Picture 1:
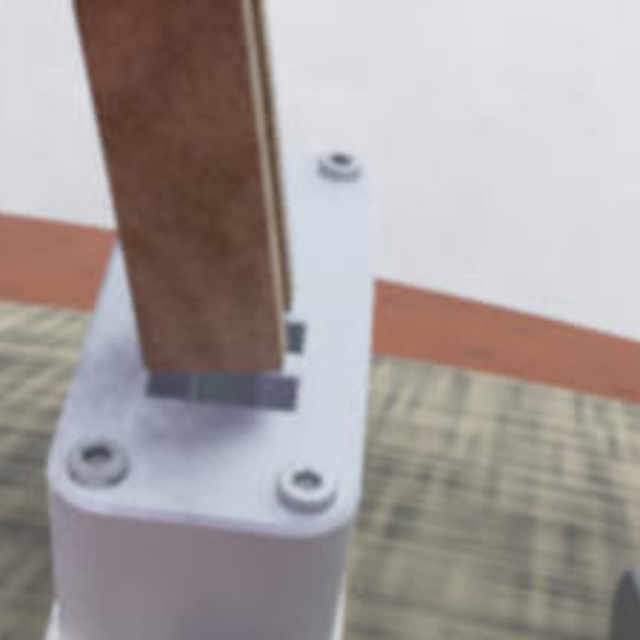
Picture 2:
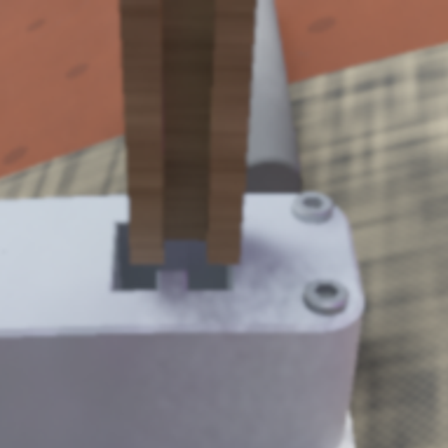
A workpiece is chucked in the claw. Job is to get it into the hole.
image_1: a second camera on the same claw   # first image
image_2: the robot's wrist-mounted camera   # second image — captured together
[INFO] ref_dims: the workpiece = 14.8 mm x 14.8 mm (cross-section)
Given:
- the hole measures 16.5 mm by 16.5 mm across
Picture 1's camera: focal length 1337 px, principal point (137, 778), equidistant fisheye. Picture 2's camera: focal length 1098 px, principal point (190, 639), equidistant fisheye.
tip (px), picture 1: (222, 334)
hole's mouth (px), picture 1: (227, 356)
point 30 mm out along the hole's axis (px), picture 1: (241, 123)
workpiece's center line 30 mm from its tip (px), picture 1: (187, 94)
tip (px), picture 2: (185, 230)
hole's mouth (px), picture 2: (172, 253)
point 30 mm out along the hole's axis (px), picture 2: (167, 68)
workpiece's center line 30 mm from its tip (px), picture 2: (187, 57)
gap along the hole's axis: 0.004 m
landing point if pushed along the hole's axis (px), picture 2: (185, 255)
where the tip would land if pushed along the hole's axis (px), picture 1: (220, 366)

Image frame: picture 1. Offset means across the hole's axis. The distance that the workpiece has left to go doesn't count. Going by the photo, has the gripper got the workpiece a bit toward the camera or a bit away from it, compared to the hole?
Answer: A bit toward the camera, 2 mm.

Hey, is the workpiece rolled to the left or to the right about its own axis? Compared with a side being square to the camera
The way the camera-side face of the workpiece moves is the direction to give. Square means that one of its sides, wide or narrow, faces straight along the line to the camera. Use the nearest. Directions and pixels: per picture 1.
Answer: left

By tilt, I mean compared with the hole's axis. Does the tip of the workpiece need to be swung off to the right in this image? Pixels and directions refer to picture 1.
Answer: No.

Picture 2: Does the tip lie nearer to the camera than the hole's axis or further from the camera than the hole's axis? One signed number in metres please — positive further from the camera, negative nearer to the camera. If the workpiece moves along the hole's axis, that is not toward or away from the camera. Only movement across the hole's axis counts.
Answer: -0.001
